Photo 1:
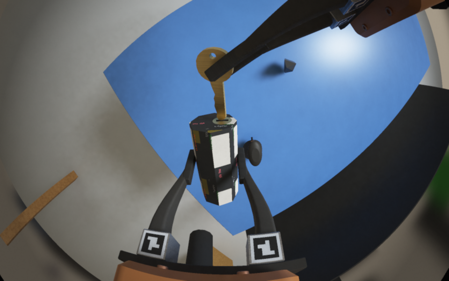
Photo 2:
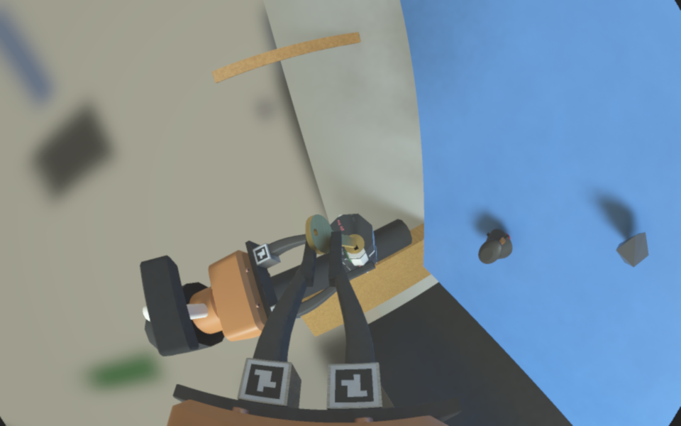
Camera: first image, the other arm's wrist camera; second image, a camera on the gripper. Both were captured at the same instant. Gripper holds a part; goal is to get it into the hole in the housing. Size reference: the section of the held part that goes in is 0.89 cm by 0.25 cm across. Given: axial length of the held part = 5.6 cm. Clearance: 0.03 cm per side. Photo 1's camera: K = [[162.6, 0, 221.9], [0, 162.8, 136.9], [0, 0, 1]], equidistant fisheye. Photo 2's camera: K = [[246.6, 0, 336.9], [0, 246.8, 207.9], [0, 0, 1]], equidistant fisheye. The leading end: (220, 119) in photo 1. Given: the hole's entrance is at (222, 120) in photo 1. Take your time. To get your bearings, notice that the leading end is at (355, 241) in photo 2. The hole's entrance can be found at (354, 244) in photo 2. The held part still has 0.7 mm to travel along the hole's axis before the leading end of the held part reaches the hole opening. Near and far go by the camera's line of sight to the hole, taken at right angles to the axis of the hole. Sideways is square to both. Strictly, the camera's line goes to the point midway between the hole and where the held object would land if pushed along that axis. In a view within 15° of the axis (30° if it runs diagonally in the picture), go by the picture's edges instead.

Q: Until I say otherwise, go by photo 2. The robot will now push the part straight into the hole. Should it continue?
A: No. Tilt the part's rear end 21° right, pivoting on its leading end. Turn it 17° counterclockwise, as seen from its rear end. Shift the part 1 mm left and 1 mm towards the camera. Then slide it straight in.
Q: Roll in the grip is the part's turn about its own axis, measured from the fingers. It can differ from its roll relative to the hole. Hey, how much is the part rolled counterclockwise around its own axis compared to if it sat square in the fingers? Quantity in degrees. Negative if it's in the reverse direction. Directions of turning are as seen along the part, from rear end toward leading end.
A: 8
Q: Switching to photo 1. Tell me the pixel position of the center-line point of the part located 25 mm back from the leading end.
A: (217, 92)
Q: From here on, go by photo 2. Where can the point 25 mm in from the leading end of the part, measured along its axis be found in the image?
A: (337, 238)
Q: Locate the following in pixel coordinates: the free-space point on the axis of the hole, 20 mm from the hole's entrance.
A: (350, 236)
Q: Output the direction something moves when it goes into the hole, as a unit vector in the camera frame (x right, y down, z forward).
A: [0.19, 0.38, 0.90]
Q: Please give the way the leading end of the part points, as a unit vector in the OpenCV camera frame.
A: [0.51, 0.21, 0.84]
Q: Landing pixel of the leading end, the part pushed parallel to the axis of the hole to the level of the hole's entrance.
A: (355, 242)
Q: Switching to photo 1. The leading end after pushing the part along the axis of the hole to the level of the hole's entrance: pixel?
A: (220, 119)
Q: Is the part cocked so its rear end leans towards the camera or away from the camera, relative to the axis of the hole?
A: towards
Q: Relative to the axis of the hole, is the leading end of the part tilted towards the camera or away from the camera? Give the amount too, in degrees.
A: 21° away
